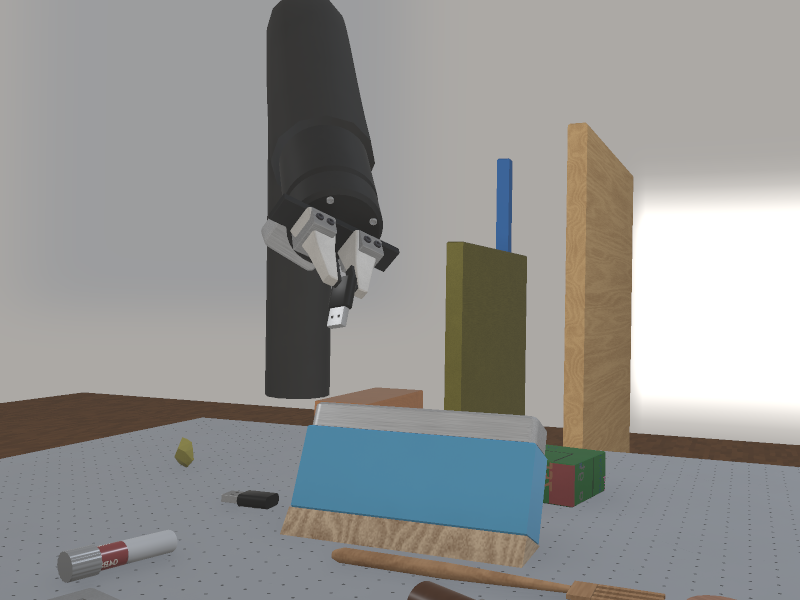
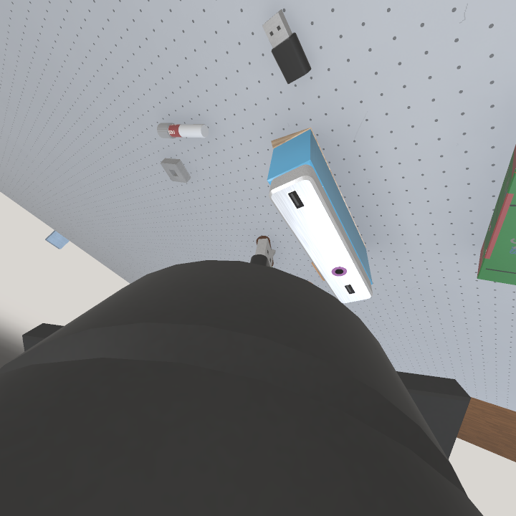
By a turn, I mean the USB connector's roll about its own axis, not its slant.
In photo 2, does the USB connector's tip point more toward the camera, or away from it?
Away
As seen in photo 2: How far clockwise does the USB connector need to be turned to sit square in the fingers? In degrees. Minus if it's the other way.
16
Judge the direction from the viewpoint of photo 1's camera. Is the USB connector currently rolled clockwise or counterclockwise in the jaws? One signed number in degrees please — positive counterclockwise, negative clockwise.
-16
